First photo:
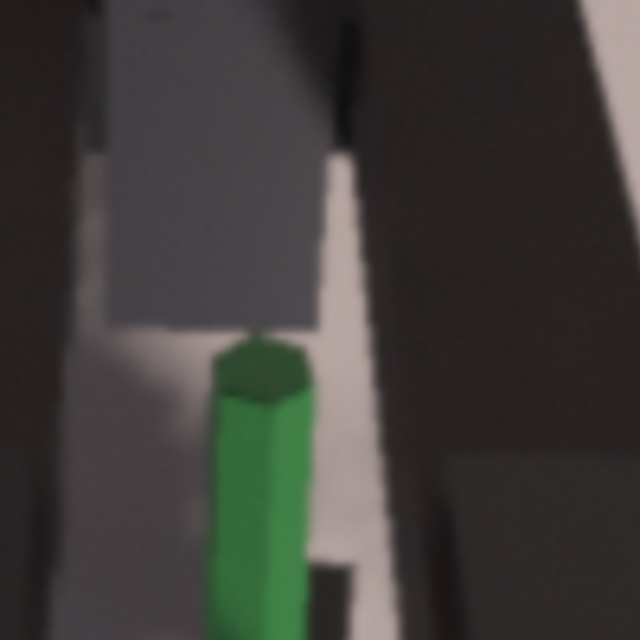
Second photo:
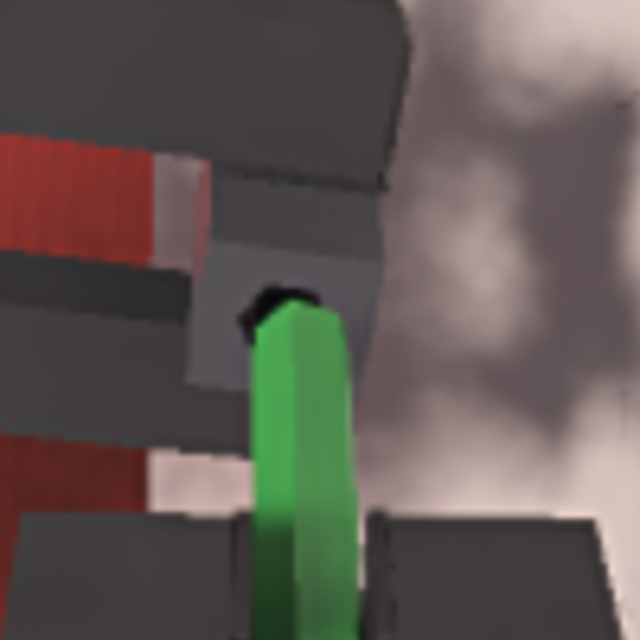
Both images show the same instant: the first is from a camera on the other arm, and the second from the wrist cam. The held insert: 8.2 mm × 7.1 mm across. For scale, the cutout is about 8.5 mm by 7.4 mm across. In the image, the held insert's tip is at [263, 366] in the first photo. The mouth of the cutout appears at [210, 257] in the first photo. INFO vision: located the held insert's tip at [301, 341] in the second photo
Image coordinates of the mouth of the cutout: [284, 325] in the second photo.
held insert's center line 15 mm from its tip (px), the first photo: [257, 518]
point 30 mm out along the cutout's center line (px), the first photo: [199, 565]
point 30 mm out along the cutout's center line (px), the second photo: [289, 510]
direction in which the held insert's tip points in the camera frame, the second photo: [-0.02, -0.53, 0.85]
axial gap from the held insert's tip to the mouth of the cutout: 10.5 mm
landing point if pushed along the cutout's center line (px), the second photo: [299, 284]
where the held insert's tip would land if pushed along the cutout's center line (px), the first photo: [269, 252]
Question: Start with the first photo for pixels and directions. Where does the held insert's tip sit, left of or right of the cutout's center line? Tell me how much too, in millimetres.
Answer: 4.1 mm right
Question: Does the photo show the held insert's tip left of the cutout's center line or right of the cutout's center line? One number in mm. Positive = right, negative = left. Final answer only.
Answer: +4.1
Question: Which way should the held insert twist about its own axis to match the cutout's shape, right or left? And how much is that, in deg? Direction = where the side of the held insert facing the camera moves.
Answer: 9 degrees left
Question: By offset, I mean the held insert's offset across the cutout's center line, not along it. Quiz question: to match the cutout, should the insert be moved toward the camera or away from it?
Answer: Toward it
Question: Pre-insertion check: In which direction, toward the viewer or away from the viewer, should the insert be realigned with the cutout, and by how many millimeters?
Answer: Toward the viewer, 0.9 mm
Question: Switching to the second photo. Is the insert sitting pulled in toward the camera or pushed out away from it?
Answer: Pulled in toward the camera, 3.9 mm.
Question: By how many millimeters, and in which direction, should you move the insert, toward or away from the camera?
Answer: 3.9 mm away from the camera
